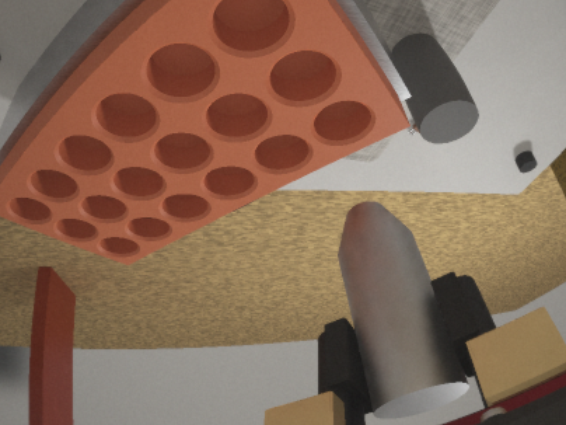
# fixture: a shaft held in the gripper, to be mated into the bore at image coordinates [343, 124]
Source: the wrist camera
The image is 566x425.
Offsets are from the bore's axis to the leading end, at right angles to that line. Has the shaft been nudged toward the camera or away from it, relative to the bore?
Toward it

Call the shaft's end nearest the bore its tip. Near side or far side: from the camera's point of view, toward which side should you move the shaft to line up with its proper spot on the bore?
Far side

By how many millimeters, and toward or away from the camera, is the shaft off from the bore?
23.3 mm toward the camera.

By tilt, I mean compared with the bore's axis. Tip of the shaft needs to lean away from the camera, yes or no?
No

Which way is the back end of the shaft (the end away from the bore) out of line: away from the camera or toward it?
Toward it

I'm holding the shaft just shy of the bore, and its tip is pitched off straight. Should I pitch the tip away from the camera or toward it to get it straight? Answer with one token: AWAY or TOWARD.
TOWARD

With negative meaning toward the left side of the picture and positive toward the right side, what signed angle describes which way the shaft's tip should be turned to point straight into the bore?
+3.4°
